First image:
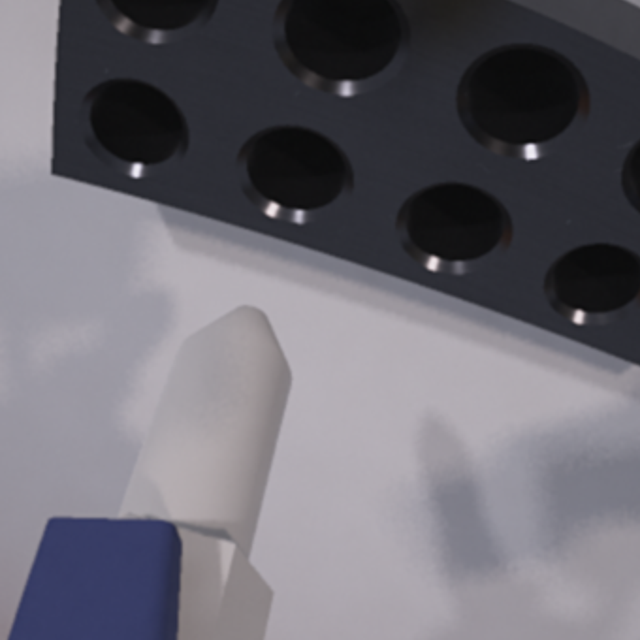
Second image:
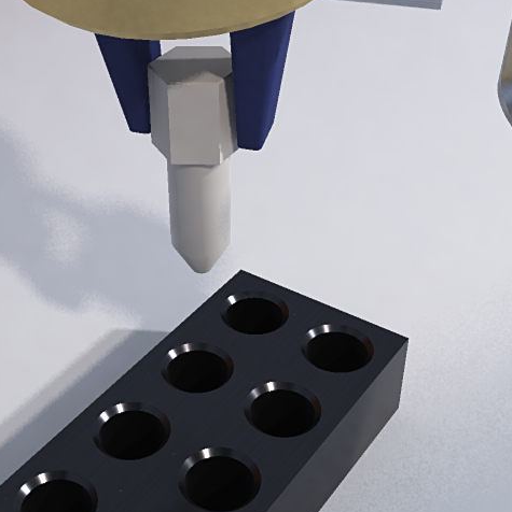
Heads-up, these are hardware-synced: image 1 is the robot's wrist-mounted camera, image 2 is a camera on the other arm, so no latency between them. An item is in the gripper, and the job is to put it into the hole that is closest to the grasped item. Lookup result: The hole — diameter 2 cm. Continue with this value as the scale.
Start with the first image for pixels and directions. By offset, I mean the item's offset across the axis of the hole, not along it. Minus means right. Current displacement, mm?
-0.7 mm
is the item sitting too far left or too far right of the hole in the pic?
too far right
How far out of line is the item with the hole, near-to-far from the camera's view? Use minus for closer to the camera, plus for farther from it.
-3.5 mm
